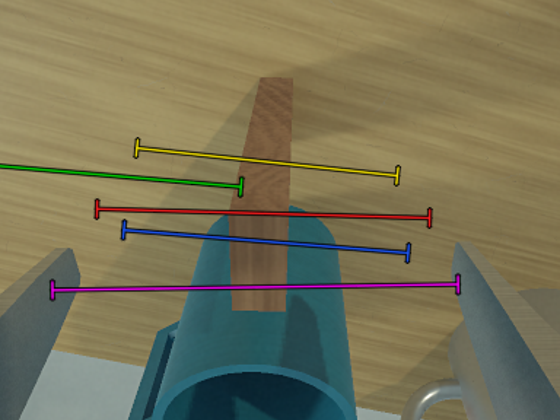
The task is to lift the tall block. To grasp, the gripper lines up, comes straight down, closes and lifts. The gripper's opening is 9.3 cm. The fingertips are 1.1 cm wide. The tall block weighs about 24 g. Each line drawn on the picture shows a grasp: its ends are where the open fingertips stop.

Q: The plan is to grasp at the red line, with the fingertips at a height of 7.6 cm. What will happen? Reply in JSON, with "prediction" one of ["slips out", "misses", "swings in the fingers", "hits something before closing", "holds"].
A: {"prediction": "holds"}
